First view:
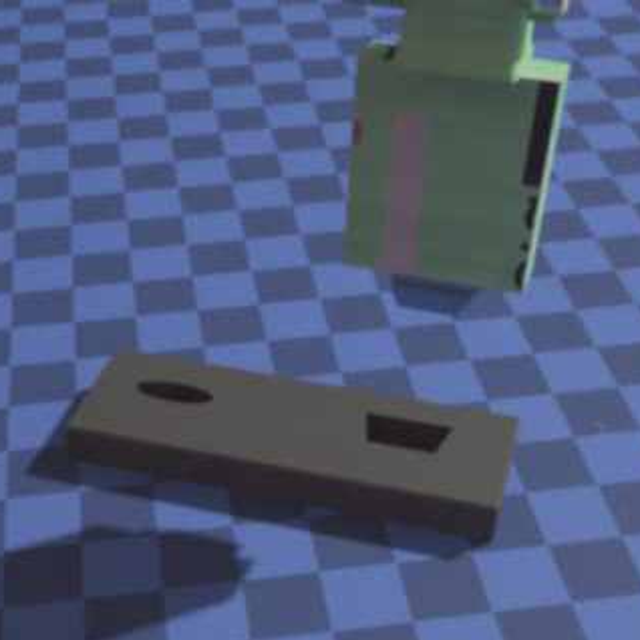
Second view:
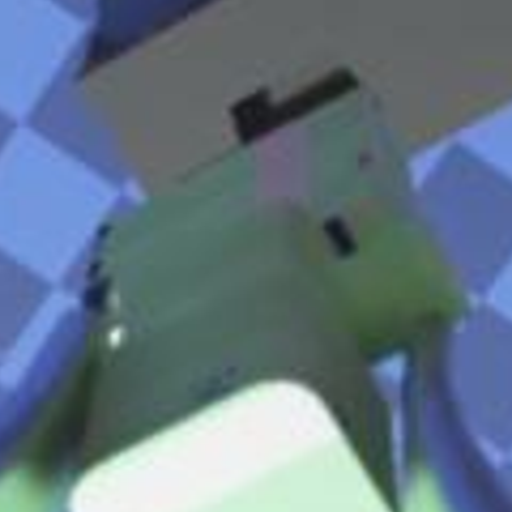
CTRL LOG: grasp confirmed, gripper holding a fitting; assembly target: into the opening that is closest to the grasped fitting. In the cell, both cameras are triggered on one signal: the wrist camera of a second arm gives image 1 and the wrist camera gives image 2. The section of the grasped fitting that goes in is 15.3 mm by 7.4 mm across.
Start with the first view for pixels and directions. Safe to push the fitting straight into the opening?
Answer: Not yet. Swing the fitting's rear end 8° towards the camera, pivoting on its leading end. Shift the fitting 0.24 cm left and 0.05 cm away from the camera. Then push it straight in.
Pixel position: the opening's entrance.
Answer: (404, 433)
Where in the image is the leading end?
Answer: (432, 303)
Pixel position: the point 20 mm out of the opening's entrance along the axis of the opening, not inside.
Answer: (413, 335)
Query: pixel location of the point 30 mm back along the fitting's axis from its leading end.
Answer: (458, 95)
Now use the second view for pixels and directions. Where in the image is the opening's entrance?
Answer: (297, 110)
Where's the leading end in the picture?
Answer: (254, 174)
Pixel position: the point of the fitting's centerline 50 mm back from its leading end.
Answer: (244, 407)
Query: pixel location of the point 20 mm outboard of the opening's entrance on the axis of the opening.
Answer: (283, 149)
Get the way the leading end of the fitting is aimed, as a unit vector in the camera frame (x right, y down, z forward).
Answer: [-0.06, -0.38, 0.92]
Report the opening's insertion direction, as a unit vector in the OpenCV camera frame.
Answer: [0.00, -0.26, 0.96]
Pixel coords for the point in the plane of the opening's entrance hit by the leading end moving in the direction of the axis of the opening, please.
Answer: (276, 121)
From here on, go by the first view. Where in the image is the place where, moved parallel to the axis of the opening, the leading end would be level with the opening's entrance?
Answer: (418, 436)
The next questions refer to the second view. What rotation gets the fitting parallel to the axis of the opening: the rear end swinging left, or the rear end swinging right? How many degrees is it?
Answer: Left, 4°
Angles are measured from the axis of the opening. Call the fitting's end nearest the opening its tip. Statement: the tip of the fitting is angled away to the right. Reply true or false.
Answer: false
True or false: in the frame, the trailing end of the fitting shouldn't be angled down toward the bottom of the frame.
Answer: True
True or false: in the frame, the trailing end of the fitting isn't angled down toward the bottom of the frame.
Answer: False
